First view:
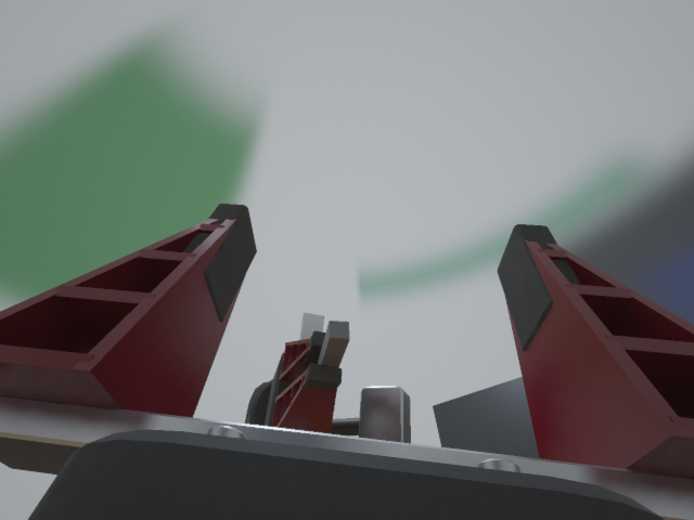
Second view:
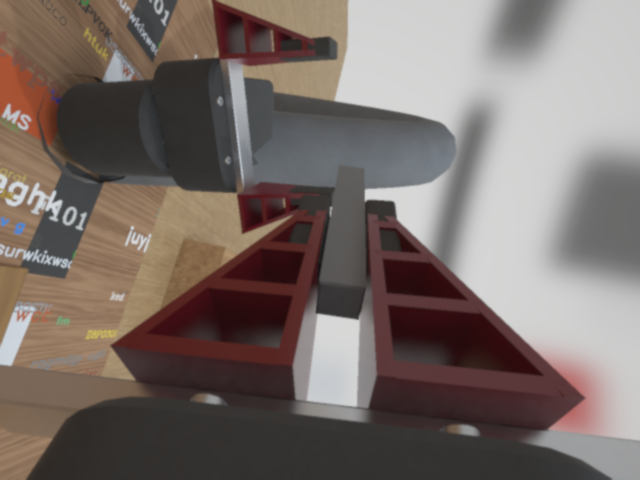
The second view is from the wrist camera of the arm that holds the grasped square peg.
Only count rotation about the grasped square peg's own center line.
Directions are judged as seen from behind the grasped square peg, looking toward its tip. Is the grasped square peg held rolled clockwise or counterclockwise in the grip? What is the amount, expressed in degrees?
clockwise, 4.0°
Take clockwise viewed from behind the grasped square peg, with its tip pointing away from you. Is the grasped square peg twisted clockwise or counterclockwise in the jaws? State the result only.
clockwise
